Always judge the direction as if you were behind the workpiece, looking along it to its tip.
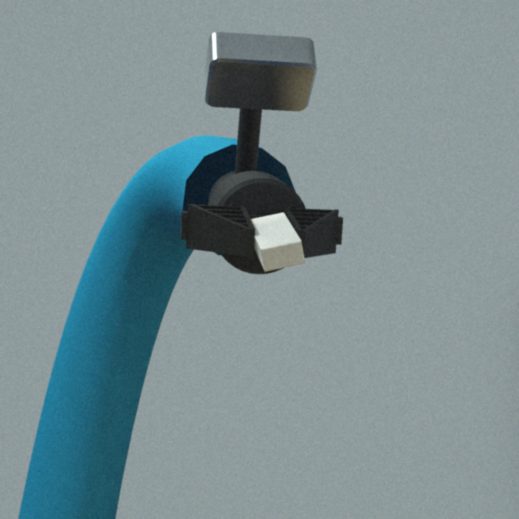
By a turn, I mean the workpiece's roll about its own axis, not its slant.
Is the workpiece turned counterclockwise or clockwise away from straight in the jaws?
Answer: Clockwise
